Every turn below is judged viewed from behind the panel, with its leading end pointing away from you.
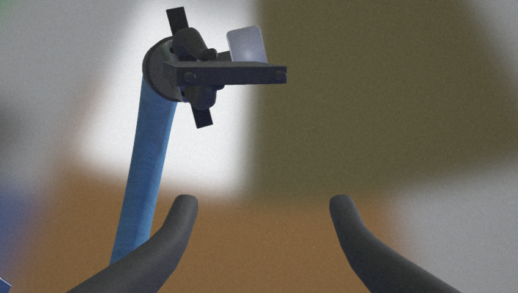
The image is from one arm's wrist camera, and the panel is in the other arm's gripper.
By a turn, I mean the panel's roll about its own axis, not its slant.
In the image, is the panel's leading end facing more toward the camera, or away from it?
Toward
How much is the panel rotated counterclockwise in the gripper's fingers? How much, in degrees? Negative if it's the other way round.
12
